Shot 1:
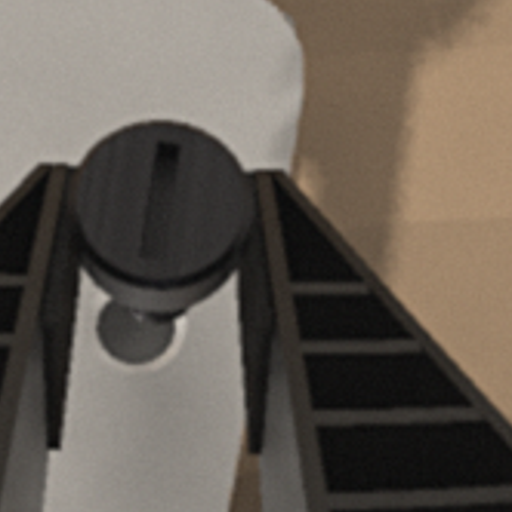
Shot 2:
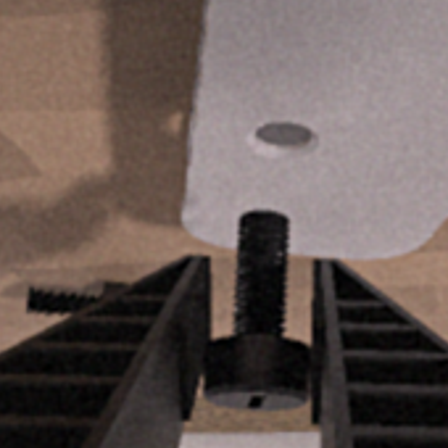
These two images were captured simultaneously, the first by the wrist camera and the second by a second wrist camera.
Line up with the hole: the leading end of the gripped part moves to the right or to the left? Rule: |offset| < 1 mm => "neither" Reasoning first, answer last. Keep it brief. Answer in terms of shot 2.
Tip at [264, 219], hole at [282, 141]
Gap along the axis ≈ 15.9 mm
Pushed straight in, it lands at [266, 144]
Its miss has a component of 15.9 px to the left
Scale that way ≈ 5.16 px/mm
Offset = 15.9 / 5.16 = 3.1 mm
Final answer: right

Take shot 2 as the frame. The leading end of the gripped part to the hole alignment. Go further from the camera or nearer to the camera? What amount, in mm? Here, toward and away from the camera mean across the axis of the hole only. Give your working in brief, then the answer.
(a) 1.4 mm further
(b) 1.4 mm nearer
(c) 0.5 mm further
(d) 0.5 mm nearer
Shot 2: tip at [264, 219], hole at [282, 141]
Shot 1: tip at [158, 288], hole at [135, 325]
Let g be the gap along the axis, d the offset away from shot 2's camera, and s the offset to the right in shot 2
s ≈ -3.1 mm
In shot 2 it looks 14.5 mm out along the axis: 0.87 g + 0.5 d + 0.01 s = 14.5
In shot 1 it looks 4.4 mm out along the axis: 0.22 g + 0.97 d + 0.15 s = 4.4
Solving: g = 15.9 mm, d = 1.4 mm
Final answer: b
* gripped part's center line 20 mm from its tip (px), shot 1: [159, 242]
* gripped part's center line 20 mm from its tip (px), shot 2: [259, 322]
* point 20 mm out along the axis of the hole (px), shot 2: [280, 236]
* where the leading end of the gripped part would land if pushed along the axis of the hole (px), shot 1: [158, 316]
